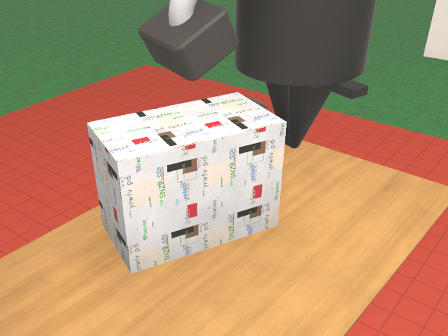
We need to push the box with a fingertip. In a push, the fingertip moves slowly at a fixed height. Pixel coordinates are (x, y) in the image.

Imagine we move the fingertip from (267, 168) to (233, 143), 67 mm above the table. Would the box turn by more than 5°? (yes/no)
yes
